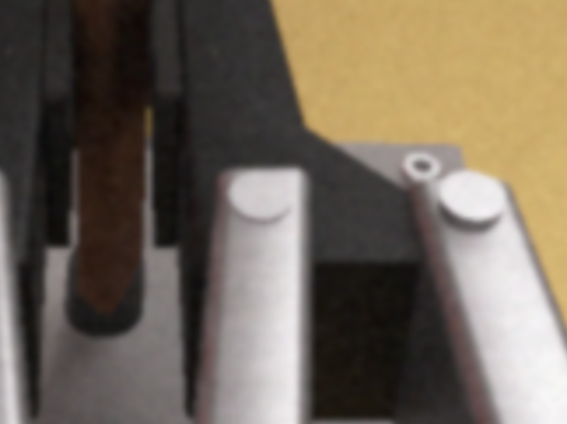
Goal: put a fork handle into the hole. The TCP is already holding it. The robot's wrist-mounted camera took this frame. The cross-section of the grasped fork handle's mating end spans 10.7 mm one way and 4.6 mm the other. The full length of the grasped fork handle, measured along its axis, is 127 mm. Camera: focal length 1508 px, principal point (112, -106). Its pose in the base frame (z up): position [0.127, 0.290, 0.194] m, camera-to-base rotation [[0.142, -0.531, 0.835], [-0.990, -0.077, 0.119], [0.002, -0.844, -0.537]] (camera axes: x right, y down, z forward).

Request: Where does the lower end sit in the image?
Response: (111, 290)
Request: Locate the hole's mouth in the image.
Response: (104, 285)
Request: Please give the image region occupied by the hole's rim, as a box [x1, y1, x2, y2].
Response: [63, 236, 145, 338]
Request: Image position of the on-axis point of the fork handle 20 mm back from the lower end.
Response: (111, 155)
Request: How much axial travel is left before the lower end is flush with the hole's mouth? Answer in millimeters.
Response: 1.5 mm
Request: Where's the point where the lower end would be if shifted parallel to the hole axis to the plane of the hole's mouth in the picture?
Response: (111, 300)
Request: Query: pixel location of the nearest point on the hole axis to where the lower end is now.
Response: (104, 275)
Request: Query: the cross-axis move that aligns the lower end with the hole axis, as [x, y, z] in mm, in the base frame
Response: [2.0, 1.0, 0.0]
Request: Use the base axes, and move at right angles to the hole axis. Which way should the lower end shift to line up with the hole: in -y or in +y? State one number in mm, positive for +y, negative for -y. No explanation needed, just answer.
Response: 1.0
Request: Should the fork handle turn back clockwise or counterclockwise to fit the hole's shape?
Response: counterclockwise
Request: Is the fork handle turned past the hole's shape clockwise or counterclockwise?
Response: clockwise
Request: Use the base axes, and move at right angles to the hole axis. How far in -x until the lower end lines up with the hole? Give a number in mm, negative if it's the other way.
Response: -2.0
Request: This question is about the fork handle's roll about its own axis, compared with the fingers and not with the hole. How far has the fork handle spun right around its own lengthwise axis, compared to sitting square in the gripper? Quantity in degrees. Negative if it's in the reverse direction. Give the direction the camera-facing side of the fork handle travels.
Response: -24
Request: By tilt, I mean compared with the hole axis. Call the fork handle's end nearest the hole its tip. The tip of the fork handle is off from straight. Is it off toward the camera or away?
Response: away
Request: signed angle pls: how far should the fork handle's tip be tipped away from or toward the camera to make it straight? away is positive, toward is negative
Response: -3°
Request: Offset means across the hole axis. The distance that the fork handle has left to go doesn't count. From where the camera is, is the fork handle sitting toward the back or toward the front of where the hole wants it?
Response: front
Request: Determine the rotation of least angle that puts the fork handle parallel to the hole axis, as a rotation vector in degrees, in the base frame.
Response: [0, 3, 0]
